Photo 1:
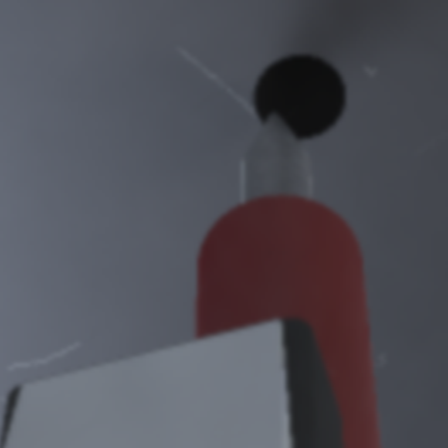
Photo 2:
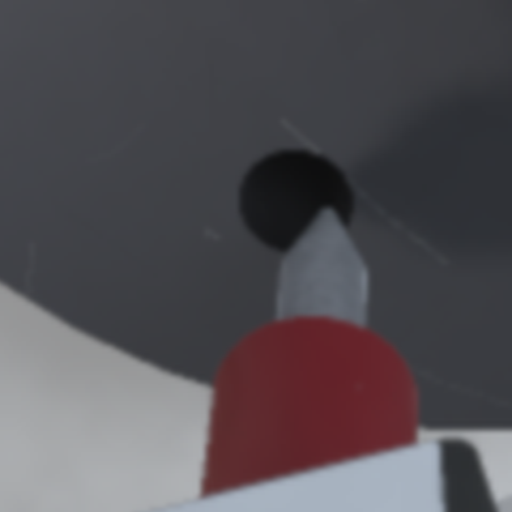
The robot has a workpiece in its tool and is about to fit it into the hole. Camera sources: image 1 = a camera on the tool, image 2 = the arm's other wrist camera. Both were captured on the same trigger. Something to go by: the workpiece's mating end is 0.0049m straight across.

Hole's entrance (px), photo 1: [299, 97]
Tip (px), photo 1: [274, 118]
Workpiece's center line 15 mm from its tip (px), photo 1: [278, 222]
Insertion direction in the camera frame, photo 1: [-0.01, -0.66, 0.75]
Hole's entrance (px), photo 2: [296, 202]
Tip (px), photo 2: [327, 213]
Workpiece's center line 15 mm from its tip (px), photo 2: [318, 347]
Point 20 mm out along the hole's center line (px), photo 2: [280, 381]
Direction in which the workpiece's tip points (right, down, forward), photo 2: [0.01, -0.67, 0.75]
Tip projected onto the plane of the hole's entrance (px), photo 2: [328, 195]
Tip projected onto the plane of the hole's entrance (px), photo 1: [273, 103]
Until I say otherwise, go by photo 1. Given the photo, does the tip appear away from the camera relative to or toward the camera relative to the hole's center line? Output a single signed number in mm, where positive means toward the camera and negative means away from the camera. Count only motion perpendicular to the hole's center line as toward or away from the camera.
-0.4
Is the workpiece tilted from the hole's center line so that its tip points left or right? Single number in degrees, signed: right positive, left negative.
0
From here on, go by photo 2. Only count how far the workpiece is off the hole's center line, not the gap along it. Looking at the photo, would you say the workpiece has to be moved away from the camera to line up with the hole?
Yes
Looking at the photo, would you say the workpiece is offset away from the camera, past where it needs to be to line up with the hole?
No
